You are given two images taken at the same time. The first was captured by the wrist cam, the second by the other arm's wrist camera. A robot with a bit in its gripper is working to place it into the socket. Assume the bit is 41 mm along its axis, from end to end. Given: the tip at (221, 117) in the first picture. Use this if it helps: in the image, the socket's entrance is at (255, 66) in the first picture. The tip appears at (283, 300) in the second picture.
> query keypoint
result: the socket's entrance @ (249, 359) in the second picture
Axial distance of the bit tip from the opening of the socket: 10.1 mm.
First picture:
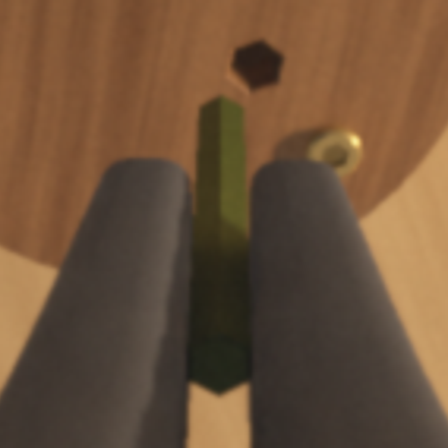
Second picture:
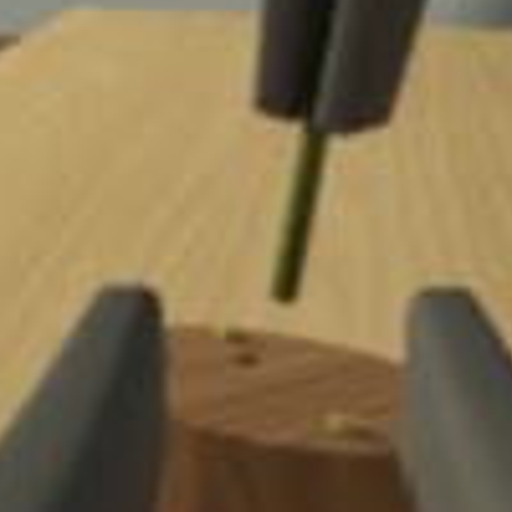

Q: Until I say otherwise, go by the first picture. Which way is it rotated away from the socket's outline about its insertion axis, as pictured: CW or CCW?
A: CCW
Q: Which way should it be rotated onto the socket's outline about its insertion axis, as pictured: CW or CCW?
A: CW
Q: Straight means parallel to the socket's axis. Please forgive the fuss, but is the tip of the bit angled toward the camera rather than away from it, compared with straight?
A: No
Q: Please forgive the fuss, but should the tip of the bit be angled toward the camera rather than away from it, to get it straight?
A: Yes
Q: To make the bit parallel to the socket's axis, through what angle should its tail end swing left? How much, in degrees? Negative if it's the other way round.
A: -3
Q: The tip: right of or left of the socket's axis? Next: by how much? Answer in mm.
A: left, 3.6 mm
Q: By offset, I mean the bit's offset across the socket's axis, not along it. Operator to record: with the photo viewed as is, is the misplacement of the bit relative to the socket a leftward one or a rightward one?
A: Leftward
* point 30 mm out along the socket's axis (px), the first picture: (290, 241)
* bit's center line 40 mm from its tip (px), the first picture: (219, 359)
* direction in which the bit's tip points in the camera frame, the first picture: [-0.02, -0.37, 0.93]
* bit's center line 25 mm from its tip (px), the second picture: (315, 133)
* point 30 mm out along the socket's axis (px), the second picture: (283, 160)
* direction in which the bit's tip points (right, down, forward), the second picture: [-0.19, 0.93, 0.31]
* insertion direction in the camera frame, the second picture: [-0.17, 0.97, 0.19]
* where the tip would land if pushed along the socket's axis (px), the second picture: (272, 366)
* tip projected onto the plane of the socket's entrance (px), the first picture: (214, 67)
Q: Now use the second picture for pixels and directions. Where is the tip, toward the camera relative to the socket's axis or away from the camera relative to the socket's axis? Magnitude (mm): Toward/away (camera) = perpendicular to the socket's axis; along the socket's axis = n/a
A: toward, 1.4 mm
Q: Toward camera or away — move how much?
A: 1.4 mm away from the camera.
